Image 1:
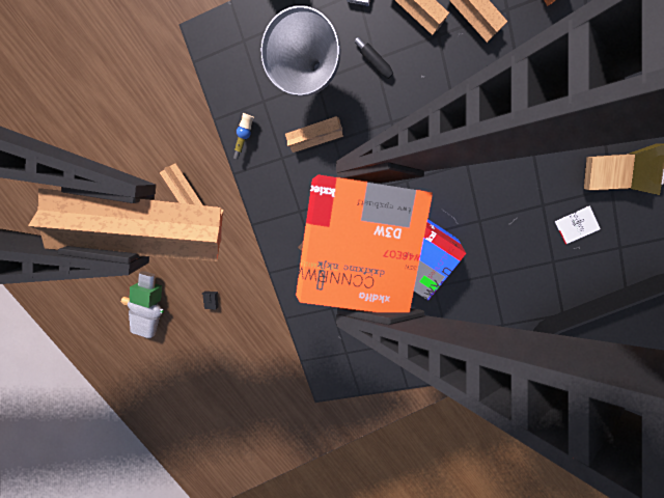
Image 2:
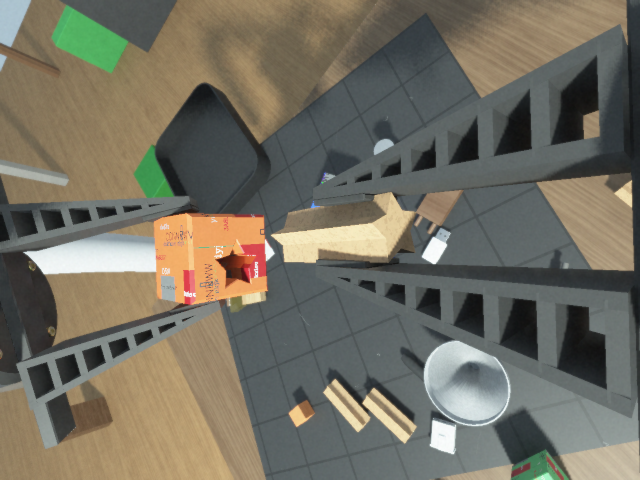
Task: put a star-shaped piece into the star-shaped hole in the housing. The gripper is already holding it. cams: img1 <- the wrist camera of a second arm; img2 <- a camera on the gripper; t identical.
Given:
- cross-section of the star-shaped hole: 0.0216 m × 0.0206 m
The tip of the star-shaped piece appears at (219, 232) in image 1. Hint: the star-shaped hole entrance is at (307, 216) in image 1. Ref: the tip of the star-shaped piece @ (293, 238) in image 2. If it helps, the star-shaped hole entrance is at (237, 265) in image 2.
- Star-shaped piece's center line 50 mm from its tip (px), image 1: (64, 217)
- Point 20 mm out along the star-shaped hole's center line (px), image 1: (250, 207)
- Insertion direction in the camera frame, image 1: [0.99, 0.14, 0.08]
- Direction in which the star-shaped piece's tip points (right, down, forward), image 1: [0.97, 0.09, 0.23]
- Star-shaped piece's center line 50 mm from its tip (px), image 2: (384, 229)
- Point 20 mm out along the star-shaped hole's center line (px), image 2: (264, 266)
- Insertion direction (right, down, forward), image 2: [-0.73, 0.04, 0.68]
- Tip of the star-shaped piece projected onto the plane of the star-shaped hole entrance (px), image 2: (249, 240)
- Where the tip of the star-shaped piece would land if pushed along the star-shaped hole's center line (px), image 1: (303, 243)
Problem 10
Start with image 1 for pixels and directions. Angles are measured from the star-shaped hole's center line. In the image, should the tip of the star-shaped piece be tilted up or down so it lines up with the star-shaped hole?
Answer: down
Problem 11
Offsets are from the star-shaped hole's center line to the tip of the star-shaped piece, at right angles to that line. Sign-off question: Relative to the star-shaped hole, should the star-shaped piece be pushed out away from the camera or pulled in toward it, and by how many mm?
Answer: In toward the camera, 8 mm
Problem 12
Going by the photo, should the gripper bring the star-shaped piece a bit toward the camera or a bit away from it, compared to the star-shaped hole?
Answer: A bit toward the camera, 8 mm.
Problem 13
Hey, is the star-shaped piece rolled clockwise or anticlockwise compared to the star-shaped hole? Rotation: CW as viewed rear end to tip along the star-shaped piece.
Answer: Anticlockwise
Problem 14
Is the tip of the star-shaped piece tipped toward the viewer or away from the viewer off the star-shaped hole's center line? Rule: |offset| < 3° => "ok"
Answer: Away
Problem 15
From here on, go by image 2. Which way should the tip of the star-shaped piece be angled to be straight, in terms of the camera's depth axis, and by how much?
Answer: Toward the camera, 9.0°
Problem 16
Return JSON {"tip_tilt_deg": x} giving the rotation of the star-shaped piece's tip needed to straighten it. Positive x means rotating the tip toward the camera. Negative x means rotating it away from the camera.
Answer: {"tip_tilt_deg": 9.0}
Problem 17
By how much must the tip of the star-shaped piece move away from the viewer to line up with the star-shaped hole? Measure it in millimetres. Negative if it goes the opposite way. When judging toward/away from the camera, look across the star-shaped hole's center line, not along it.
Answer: -6
